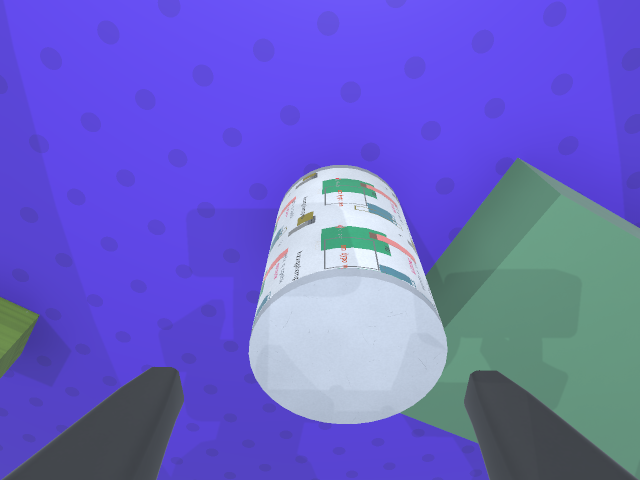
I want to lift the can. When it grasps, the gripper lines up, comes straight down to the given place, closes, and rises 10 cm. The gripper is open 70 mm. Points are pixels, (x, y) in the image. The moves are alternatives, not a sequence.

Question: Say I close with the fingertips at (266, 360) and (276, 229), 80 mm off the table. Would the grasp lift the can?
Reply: No.

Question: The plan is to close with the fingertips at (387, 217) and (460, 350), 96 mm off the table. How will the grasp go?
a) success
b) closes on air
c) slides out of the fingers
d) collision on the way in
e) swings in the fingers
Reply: c
